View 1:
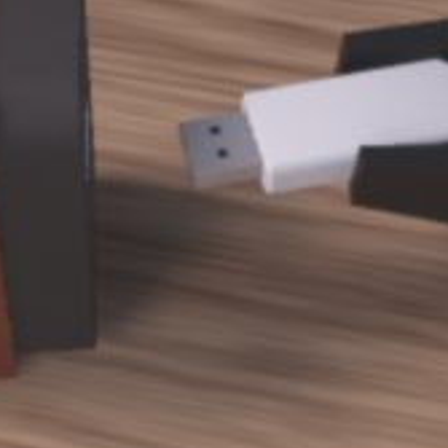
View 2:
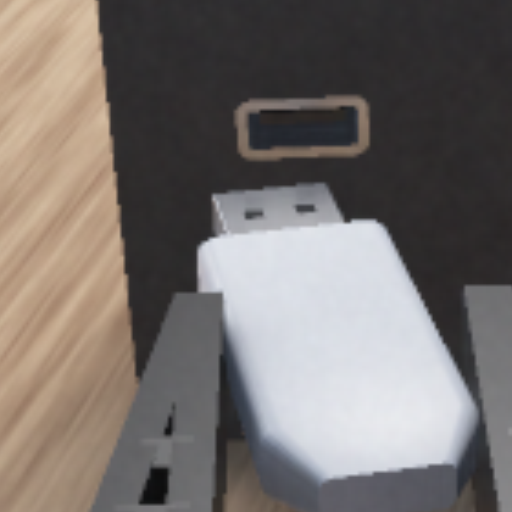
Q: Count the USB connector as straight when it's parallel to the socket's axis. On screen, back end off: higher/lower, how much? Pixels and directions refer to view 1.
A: Higher, 9°
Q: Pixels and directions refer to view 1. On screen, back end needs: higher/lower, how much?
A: Lower, 9°
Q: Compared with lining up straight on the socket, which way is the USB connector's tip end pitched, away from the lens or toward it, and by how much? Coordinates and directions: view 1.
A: Toward the lens, 6°
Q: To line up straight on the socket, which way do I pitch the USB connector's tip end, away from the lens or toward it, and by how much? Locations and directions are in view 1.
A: Away from the lens, 6°
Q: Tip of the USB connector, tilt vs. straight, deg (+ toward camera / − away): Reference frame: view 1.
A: 6°
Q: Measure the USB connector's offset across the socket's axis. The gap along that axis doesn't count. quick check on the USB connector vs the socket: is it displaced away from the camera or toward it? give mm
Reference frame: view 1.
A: toward the camera, 2 mm
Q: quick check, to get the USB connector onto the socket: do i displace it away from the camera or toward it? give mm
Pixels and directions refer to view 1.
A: away from the camera, 2 mm
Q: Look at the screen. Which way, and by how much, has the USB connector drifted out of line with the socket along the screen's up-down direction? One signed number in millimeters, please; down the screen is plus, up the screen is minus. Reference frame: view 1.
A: +3 mm
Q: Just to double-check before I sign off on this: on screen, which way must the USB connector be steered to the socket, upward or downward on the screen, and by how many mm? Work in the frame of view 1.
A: Upward, 3 mm
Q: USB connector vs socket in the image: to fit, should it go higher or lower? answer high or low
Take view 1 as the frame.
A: high
